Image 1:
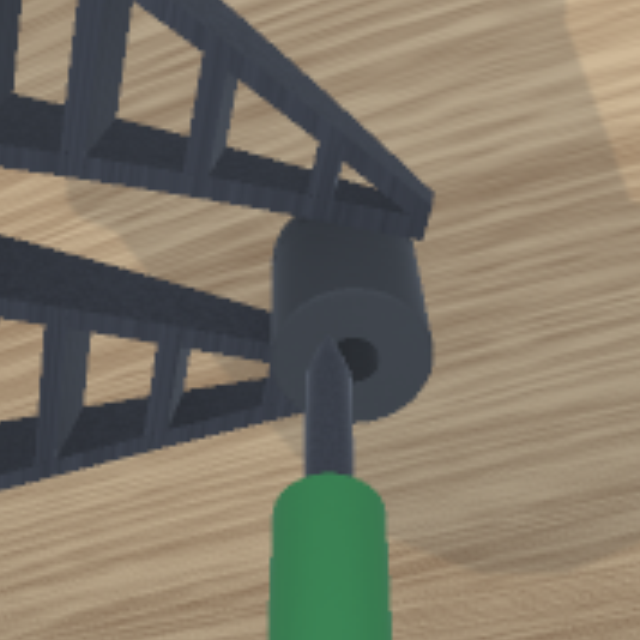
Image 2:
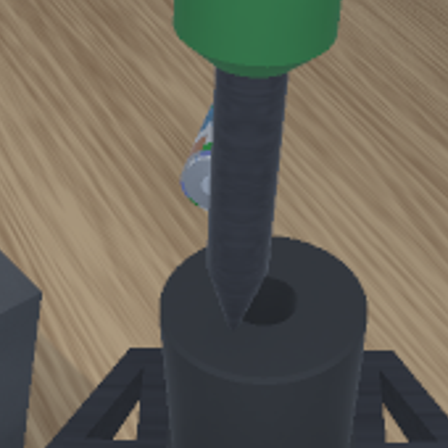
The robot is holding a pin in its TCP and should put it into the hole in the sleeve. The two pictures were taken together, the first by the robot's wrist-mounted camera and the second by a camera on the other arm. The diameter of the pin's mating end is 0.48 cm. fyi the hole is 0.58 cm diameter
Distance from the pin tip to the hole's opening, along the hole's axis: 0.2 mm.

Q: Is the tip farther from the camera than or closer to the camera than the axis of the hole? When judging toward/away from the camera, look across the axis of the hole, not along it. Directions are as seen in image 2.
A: closer
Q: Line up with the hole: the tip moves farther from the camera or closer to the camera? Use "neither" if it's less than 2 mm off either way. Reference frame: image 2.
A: farther
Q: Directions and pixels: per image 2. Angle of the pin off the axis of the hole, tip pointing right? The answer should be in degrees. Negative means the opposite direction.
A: -3
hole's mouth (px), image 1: [352, 360]
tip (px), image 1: [328, 337]
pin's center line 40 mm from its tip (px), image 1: [329, 616]
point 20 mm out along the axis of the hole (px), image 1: [362, 474]
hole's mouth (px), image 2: [263, 300]
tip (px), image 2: [233, 327]
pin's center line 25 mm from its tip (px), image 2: [252, 62]
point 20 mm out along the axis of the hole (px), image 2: [267, 99]
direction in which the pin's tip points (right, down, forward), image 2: [-0.07, 0.76, 0.64]
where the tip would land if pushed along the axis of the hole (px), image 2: [233, 328]
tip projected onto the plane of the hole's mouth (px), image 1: [328, 336]
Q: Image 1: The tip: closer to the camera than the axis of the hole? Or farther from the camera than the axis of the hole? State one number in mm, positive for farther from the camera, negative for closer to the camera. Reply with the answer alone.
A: -3.3
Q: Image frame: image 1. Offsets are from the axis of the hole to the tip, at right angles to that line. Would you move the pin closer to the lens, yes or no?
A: No
